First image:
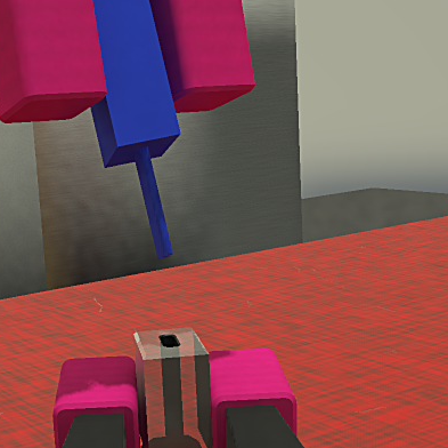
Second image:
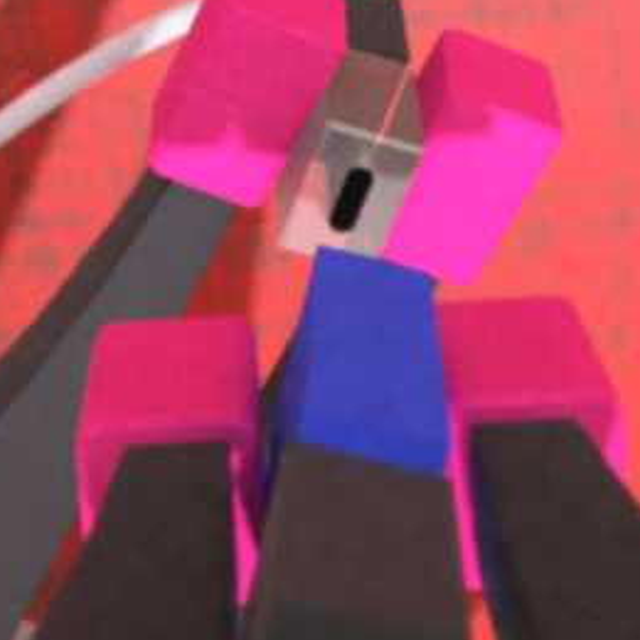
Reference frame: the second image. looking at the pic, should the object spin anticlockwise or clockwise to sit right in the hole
clockwise
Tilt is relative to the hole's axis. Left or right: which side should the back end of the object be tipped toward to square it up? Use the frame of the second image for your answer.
Right
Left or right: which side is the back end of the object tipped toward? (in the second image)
Left
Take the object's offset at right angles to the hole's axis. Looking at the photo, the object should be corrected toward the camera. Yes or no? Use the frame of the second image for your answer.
Yes
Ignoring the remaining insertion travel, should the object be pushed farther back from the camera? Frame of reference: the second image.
No.
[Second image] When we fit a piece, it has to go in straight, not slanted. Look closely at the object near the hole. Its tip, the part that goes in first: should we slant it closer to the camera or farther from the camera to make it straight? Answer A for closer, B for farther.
A
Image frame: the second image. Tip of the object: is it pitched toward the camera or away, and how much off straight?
Away, 17°
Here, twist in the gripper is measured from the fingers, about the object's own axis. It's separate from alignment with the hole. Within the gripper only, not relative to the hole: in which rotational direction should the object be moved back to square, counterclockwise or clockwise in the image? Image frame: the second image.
Counterclockwise
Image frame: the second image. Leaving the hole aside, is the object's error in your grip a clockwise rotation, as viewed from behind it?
Yes
